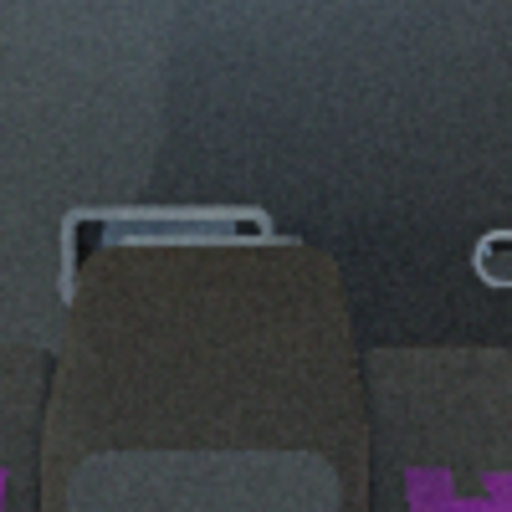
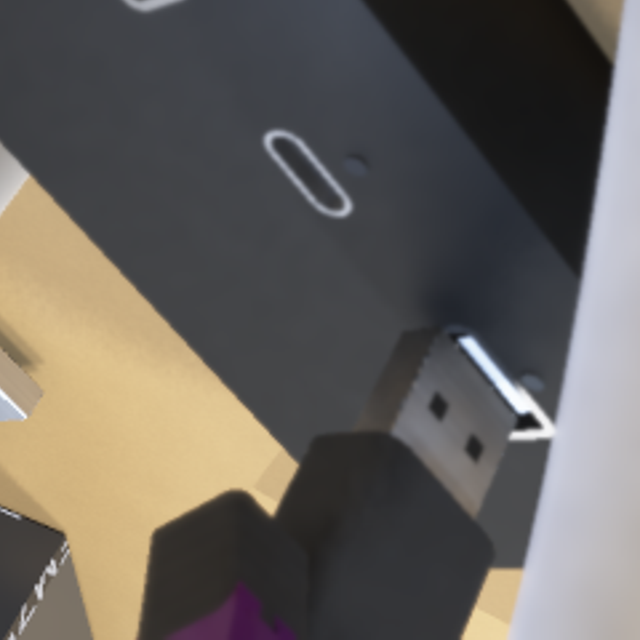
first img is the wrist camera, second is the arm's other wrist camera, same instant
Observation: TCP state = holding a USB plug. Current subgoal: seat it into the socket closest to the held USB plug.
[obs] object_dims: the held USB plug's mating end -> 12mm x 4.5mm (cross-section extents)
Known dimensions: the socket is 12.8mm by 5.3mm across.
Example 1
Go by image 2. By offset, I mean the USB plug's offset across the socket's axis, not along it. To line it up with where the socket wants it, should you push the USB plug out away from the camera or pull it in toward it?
Push out

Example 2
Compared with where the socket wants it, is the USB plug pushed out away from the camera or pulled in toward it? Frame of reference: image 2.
Pulled in

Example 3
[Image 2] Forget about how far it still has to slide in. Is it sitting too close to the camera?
Yes

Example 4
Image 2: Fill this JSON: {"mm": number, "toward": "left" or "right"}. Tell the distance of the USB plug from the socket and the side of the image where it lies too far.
{"mm": 2.1, "toward": "left"}

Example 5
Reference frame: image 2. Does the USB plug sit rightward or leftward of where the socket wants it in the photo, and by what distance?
Leftward, 2.1 mm
